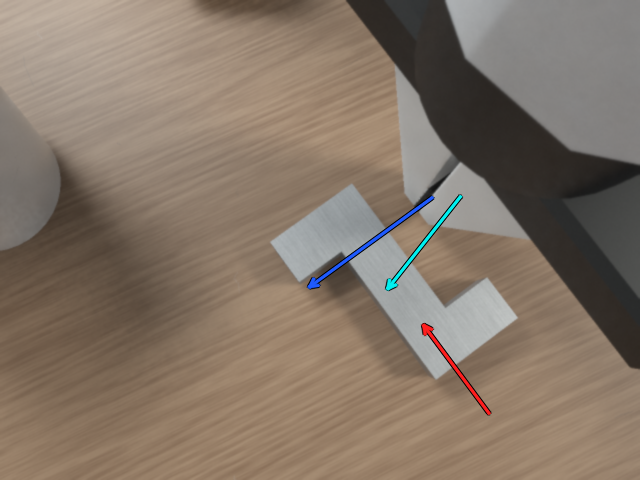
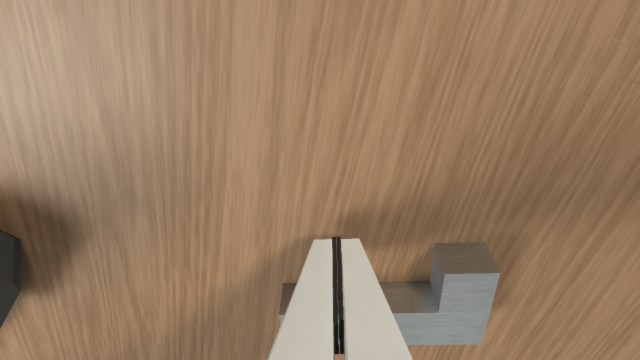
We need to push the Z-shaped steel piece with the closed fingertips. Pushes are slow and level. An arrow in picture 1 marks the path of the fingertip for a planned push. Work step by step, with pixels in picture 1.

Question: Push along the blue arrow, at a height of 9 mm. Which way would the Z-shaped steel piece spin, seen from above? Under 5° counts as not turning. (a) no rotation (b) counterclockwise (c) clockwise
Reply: Center of mass: [390, 281]
Path: [432, 197] to [309, 286]
Looking along the push, its line passes 18 mm right of the center of mass.
Pushing on the right turns it counterclockwise.
Answer: b
